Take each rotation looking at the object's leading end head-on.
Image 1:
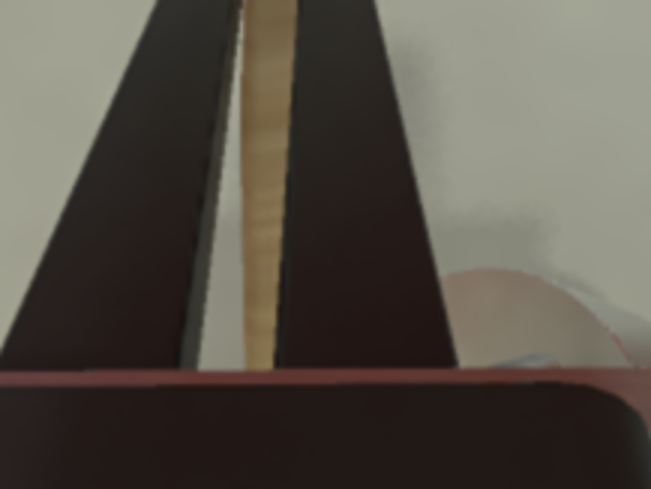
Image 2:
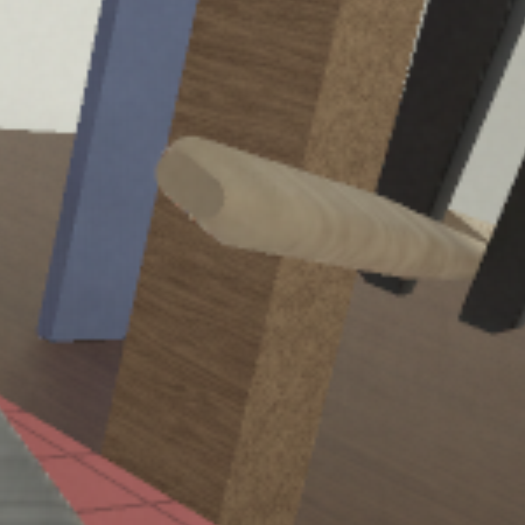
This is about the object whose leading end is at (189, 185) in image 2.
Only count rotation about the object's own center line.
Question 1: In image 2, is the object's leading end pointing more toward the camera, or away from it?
Toward
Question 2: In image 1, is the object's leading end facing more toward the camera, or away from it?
Away
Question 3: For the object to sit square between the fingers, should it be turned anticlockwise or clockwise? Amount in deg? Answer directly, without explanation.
Anticlockwise, 18°
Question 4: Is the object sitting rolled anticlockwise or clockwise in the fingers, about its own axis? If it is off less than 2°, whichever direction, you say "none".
Clockwise
